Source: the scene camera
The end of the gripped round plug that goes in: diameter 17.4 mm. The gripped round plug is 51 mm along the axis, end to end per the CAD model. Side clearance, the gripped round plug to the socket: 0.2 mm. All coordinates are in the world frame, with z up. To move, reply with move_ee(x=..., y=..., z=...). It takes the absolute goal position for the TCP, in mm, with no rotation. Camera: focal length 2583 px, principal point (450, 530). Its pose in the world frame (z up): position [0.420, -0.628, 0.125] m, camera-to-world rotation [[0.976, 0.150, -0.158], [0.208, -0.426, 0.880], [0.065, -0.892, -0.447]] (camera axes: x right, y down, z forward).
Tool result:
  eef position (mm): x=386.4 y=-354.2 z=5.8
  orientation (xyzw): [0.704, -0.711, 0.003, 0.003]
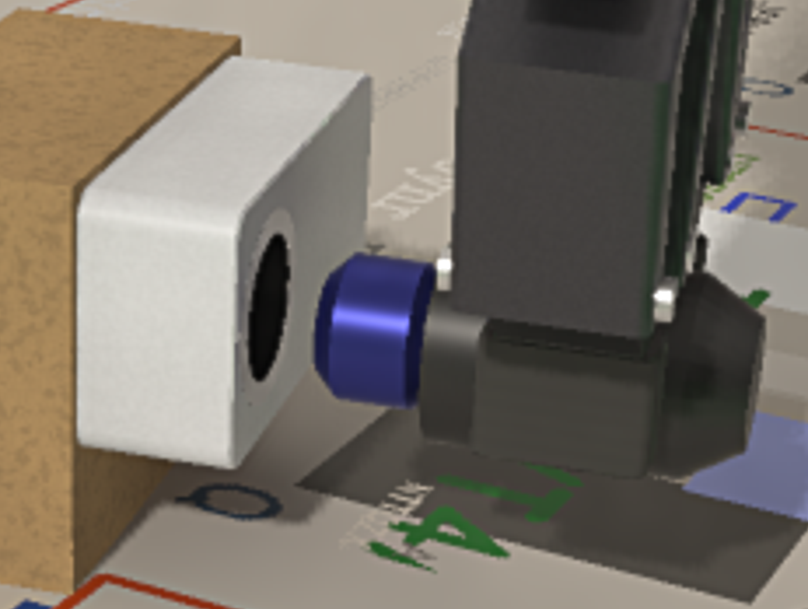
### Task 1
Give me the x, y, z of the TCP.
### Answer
x=386.4 y=-354.2 z=5.8
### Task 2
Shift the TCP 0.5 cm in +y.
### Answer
move_ee(x=386.4, y=-349.2, z=5.8)
